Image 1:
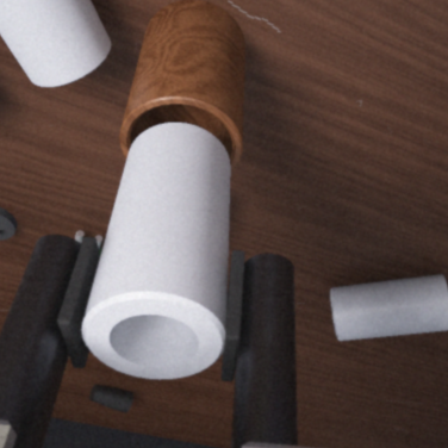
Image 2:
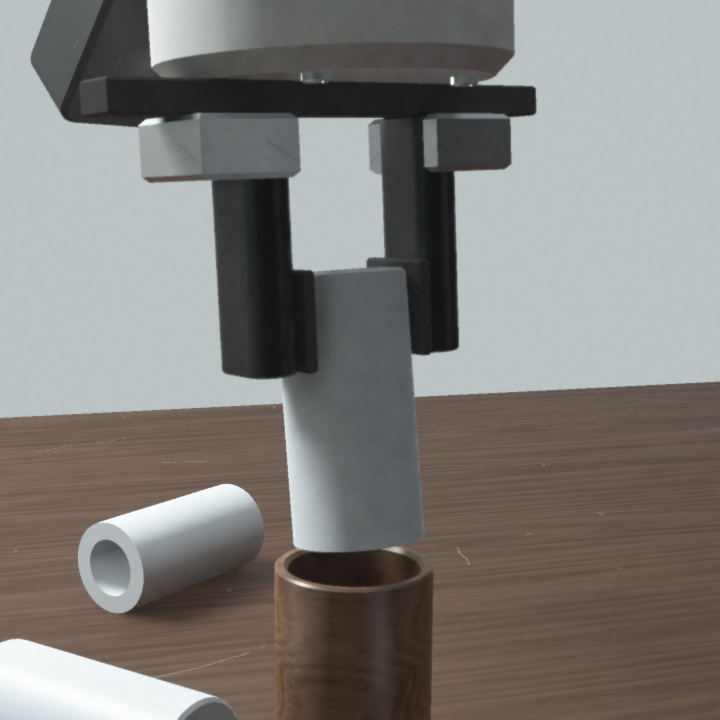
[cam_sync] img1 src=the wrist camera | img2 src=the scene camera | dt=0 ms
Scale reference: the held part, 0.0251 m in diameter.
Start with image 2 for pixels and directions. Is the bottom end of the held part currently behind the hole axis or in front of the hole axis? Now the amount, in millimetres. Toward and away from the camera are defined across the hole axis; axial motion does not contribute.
in front, 1.2 mm

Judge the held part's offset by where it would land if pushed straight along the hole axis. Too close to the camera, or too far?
Too close.

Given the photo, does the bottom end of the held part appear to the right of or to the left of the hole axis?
right

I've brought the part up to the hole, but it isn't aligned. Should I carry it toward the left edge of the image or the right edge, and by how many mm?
The left edge, 0.9 mm

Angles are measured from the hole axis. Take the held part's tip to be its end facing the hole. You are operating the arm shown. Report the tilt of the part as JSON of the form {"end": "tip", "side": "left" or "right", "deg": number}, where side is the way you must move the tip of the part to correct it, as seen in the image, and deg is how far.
{"end": "tip", "side": "left", "deg": 5}

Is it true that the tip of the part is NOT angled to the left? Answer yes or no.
yes

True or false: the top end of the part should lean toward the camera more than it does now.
True

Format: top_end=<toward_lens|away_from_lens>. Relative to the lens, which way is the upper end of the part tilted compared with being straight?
top_end=away_from_lens
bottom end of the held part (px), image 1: (179, 166)
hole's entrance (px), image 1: (181, 147)
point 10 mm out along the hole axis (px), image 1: (177, 176)
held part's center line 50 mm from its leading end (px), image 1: (154, 337)
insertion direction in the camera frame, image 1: [0.04, -0.76, 0.65]
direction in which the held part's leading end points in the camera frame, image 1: [0.01, -0.66, 0.75]
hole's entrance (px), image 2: (354, 563)
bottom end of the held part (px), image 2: (359, 538)
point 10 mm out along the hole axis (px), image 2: (354, 513)
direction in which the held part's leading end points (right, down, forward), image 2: [0.07, 1.00, 0.03]
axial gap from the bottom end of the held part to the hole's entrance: 5.3 mm
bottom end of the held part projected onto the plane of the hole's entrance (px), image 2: (359, 565)
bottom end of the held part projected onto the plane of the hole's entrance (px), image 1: (181, 151)
